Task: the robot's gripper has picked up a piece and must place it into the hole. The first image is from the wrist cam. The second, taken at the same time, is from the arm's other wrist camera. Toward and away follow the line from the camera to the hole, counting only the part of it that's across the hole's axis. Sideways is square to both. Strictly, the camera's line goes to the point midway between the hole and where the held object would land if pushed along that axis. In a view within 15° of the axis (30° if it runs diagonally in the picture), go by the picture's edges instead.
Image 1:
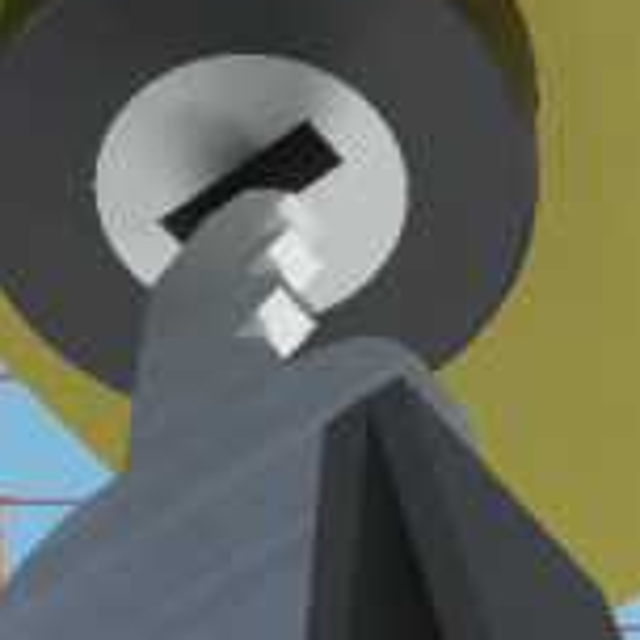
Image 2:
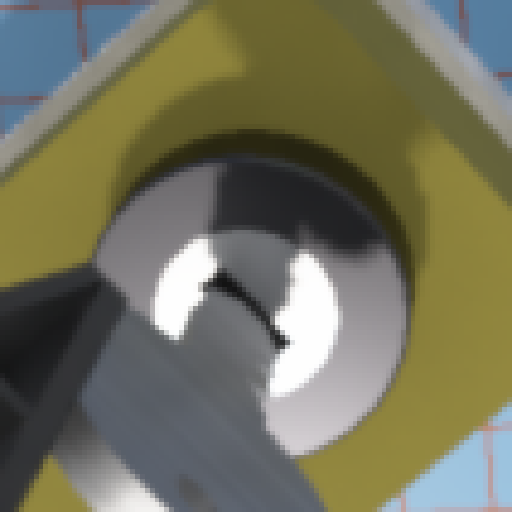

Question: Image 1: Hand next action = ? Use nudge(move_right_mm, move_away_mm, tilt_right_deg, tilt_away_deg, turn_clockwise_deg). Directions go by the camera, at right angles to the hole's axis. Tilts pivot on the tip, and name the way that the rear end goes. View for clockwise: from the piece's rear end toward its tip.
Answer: nudge(0.1, 0.0, 0, 0, 0)
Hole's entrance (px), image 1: (251, 190)
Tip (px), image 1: (245, 221)
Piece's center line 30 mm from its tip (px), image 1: (199, 615)
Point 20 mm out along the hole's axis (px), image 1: (220, 432)
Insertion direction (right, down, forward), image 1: [0.00, -0.46, 0.89]
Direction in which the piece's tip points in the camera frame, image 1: [-0.01, -0.45, 0.89]
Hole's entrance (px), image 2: (245, 314)
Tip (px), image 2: (241, 324)
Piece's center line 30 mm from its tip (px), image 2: (194, 464)
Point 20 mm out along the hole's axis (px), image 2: (216, 399)
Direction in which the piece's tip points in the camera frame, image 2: [0.00, -0.31, 0.95]
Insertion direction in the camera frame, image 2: [0.00, -0.30, 0.95]
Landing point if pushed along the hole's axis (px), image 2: (245, 313)
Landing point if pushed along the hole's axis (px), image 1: (249, 191)
